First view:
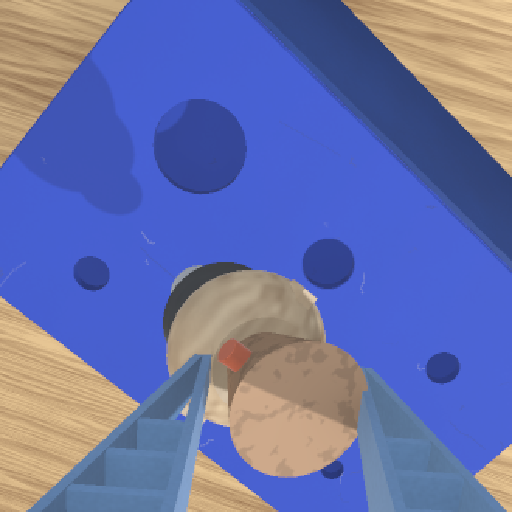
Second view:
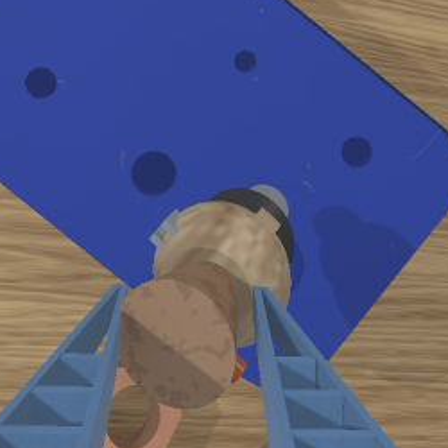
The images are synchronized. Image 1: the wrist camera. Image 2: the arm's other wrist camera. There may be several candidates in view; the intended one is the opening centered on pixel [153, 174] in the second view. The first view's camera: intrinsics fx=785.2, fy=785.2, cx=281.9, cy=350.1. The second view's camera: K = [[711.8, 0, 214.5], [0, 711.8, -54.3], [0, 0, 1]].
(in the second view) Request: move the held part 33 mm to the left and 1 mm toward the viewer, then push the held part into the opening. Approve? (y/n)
No. Swing the held part's tail end 20° to the right, pivoting on its tip. Then make that move, and push it straight in.
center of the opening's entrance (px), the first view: (328, 264)
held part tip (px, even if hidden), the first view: (197, 291)
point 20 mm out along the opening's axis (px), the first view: (332, 286)
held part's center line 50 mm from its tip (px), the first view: (264, 369)
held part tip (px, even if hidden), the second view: (265, 207)
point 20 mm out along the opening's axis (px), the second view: (149, 195)
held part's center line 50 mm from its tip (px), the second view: (206, 295)
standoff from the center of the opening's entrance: 30 mm
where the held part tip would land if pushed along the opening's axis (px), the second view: (257, 173)
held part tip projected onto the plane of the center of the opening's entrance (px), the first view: (208, 256)
